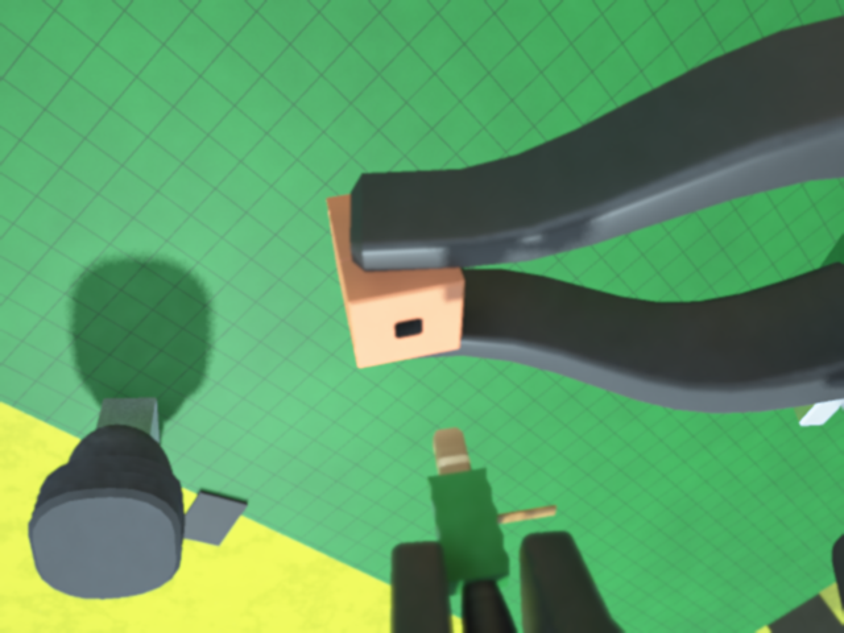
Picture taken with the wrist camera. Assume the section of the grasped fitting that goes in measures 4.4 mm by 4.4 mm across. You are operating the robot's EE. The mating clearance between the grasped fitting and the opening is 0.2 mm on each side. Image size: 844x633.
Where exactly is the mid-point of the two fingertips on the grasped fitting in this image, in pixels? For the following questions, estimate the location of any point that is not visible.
[483, 590]
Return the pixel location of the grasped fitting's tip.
[447, 435]
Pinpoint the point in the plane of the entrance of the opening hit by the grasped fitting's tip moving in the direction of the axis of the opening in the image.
[418, 332]
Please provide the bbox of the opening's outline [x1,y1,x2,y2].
[393, 316, 423, 339]
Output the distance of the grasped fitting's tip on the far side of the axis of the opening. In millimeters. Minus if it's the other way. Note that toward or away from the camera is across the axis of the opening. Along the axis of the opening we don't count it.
1.8
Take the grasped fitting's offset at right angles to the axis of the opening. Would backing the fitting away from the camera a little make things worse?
Yes
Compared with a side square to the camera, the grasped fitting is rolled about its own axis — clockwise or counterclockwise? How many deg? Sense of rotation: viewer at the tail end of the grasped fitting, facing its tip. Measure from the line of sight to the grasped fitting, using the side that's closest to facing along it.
clockwise, 6°
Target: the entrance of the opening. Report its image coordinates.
[408, 328]
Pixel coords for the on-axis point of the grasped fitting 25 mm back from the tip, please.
[483, 607]
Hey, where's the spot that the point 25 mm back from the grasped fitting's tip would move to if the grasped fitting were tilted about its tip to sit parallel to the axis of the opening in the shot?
[496, 610]
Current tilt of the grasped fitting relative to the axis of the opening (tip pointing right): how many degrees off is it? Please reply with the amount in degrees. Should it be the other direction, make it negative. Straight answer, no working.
3
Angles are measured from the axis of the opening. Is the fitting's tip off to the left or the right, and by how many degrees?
The right, 3°
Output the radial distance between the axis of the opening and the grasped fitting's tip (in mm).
2.2 mm
